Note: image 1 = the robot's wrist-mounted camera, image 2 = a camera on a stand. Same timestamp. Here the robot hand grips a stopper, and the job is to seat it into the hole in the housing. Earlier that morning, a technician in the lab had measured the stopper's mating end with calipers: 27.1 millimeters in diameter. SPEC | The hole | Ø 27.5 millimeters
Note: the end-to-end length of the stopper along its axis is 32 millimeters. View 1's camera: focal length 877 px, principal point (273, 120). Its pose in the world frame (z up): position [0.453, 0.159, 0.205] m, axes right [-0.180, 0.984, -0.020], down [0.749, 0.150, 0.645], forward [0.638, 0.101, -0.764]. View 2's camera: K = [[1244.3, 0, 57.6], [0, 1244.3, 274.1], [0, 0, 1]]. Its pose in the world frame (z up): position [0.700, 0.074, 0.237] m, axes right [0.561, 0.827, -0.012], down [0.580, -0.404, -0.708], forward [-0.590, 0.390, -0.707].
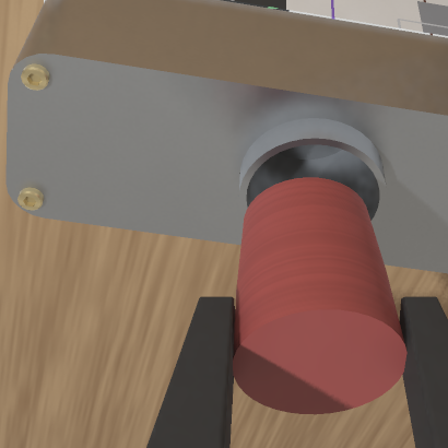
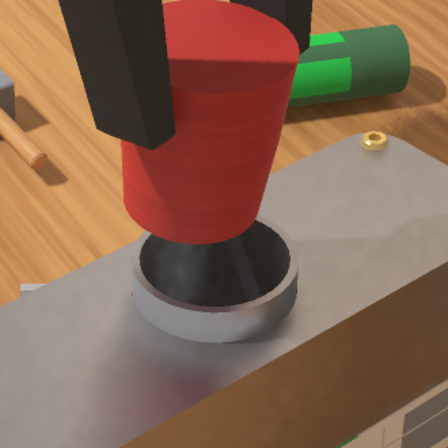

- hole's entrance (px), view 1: (313, 198)
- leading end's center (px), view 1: (306, 223)
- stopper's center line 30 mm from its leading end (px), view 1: (318, 354)
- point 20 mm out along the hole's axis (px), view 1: (317, 266)
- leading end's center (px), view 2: (190, 200)
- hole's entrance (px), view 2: (214, 257)
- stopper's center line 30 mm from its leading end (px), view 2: (208, 55)
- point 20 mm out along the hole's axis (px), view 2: (214, 167)
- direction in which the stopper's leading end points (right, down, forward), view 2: [-0.02, 0.74, 0.67]
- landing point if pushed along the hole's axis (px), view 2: (191, 253)
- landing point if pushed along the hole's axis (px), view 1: (304, 183)
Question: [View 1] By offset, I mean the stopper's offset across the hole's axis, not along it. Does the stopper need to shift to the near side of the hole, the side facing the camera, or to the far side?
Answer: far
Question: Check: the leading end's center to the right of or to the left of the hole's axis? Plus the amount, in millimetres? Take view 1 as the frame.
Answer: left, 1.6 mm
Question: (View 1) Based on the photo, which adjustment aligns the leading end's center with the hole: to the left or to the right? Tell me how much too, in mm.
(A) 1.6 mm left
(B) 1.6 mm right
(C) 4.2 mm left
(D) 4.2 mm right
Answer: B
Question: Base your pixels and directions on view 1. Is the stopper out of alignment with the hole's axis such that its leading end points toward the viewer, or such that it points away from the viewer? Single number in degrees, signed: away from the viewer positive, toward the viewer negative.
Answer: -6
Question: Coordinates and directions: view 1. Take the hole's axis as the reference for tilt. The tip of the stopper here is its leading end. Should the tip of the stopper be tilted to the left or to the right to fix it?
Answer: The tip should be tilted to the right.
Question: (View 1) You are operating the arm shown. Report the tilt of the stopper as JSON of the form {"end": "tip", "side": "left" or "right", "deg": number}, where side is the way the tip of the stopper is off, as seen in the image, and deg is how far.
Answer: {"end": "tip", "side": "left", "deg": 2}
